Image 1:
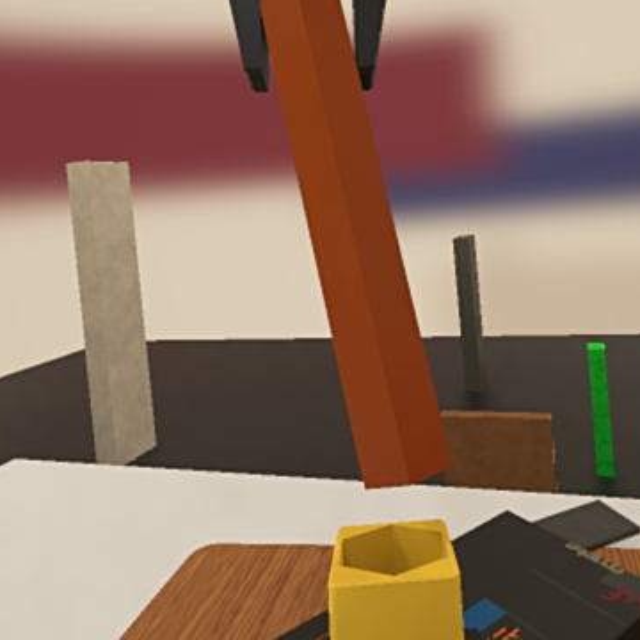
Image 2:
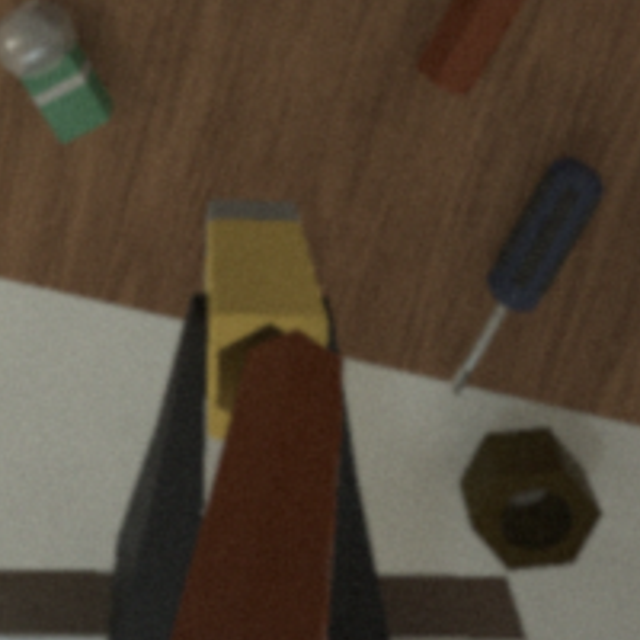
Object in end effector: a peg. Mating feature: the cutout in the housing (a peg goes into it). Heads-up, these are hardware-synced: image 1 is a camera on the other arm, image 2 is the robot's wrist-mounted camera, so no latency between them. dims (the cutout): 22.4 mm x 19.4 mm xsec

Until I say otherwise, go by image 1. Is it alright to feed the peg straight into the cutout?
Not yet. Swing the peg's rear end 10 degrees right, pivoting on its tip. Shift the peg 4 mm left and 6 mm towards the camera. Then push it straight in.
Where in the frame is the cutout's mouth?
(392, 547)
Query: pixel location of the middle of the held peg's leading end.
(407, 470)
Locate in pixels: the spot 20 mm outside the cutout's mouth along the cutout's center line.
(387, 436)
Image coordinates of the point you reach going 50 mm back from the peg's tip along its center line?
(352, 228)
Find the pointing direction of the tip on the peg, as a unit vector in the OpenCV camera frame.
[0.23, 0.96, -0.14]
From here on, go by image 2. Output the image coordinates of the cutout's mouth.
(268, 379)
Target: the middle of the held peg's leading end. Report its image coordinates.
(294, 381)
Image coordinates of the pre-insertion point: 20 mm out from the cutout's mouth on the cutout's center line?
(276, 439)
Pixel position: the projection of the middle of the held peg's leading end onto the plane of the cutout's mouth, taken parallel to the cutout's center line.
(288, 349)
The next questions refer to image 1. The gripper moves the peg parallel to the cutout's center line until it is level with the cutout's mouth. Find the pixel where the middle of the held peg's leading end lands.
(411, 533)
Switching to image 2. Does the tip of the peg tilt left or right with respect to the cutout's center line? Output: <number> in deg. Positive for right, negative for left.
+10
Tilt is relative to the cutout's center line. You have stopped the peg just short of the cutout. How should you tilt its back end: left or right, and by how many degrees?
Right, 10°
